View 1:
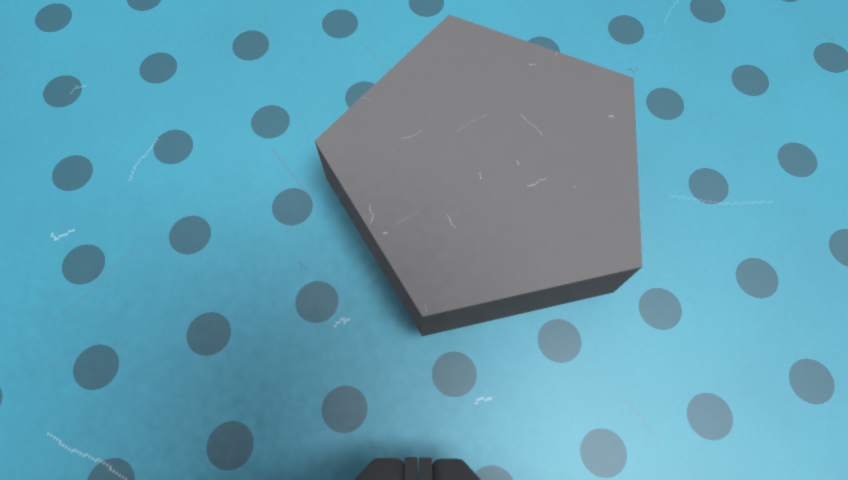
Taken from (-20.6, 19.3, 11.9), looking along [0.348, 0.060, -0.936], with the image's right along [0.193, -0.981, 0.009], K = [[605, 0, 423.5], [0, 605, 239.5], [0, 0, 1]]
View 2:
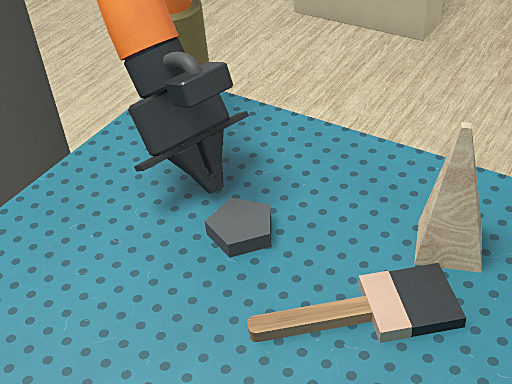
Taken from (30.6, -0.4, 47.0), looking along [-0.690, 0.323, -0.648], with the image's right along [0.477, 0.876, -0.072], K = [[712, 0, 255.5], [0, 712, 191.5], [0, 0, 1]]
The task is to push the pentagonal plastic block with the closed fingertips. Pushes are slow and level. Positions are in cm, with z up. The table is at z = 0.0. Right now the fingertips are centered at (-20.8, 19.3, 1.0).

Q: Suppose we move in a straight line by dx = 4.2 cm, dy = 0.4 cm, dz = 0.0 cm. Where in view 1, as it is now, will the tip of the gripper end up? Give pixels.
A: (440, 246)

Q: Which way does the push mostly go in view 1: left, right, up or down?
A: up

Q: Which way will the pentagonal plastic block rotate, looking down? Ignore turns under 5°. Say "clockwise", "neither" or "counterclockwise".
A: clockwise

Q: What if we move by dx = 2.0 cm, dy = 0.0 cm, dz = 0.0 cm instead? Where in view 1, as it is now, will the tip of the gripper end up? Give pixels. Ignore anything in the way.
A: (440, 358)
